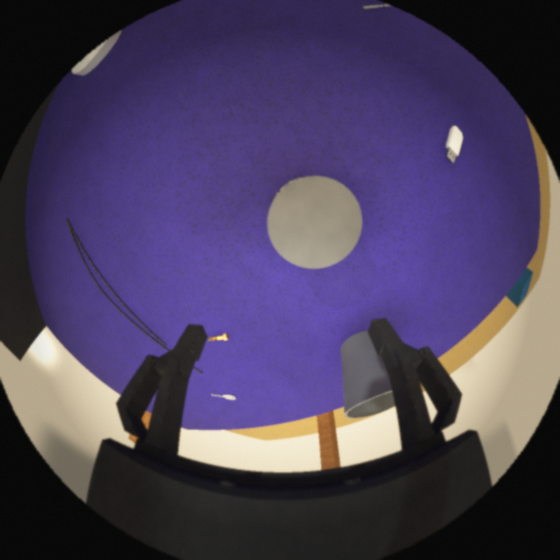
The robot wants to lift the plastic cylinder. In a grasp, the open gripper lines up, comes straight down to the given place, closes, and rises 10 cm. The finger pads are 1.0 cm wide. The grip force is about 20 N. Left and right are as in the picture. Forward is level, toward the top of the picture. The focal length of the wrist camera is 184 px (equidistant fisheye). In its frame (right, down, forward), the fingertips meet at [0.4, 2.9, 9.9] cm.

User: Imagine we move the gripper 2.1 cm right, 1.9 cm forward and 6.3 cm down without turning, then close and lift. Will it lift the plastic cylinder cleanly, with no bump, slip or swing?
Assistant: No.

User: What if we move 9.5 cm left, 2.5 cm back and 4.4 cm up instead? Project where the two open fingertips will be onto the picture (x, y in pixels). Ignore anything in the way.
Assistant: [97, 375] and [199, 411]

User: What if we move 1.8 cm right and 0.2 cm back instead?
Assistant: [233, 334] and [392, 325]

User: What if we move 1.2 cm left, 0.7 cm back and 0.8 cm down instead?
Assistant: [196, 328] and [345, 326]

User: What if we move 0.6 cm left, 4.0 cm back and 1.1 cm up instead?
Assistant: [209, 378] and [346, 377]
